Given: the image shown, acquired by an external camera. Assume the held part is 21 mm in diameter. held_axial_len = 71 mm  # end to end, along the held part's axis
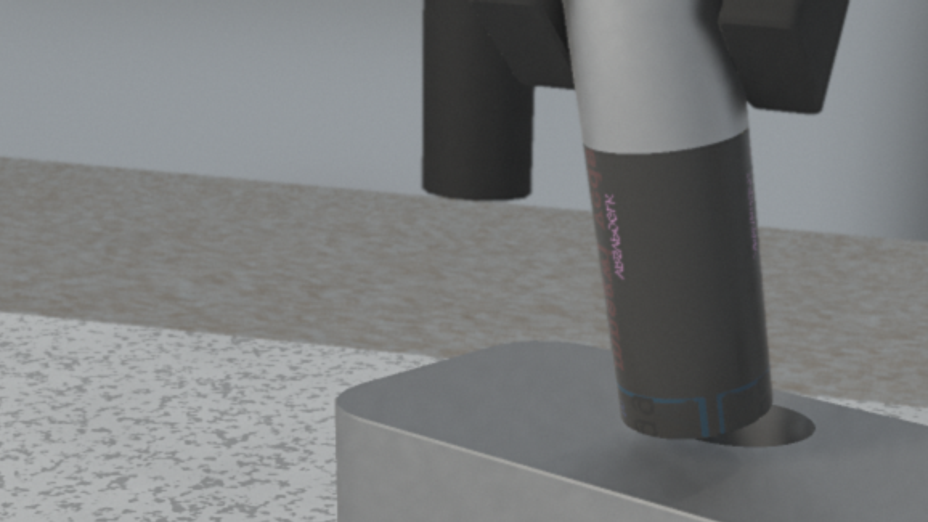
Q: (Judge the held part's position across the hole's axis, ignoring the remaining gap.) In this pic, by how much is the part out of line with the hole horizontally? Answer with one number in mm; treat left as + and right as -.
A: +6 mm

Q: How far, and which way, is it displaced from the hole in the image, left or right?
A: 6 mm left

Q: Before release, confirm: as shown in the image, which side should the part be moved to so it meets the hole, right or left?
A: Right

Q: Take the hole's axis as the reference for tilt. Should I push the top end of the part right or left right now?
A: Right

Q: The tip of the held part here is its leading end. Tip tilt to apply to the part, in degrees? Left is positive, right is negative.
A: +9°

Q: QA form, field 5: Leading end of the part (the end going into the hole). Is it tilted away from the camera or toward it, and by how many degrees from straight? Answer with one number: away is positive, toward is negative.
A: 7°

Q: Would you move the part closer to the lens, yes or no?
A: No
